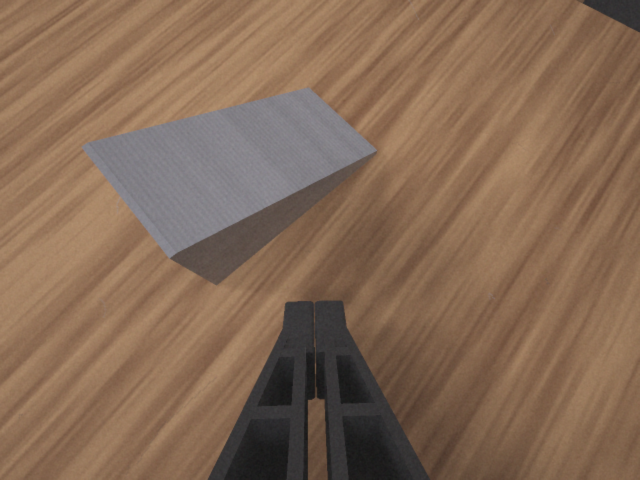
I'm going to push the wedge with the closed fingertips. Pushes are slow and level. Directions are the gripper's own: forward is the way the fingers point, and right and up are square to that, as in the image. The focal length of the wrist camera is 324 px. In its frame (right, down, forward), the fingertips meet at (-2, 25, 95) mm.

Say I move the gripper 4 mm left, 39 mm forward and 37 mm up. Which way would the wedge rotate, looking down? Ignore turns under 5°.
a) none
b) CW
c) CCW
c
